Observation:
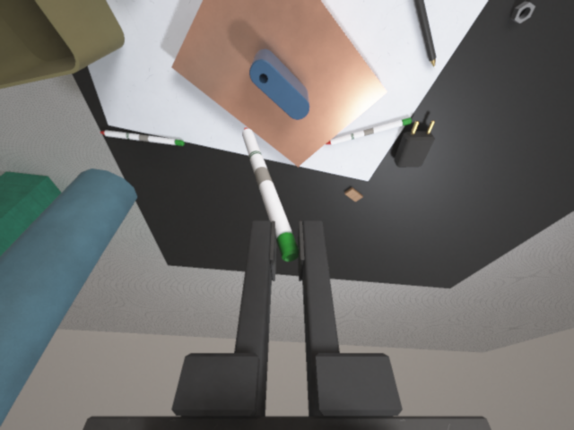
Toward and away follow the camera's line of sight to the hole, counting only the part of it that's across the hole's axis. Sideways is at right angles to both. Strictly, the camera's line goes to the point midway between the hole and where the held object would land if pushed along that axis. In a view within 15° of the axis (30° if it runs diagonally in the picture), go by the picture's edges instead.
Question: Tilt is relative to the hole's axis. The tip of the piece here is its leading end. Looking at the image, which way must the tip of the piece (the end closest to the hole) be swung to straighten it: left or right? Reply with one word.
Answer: right
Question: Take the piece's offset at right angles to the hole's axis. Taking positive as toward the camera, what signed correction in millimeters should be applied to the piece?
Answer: +7 mm
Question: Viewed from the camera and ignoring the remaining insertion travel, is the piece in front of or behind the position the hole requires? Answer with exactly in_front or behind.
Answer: behind
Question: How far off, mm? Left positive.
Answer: 4 mm
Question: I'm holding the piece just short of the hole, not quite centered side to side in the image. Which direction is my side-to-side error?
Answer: Leftward.
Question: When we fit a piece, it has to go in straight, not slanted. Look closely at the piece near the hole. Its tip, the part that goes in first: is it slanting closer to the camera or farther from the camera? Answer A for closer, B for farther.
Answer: B
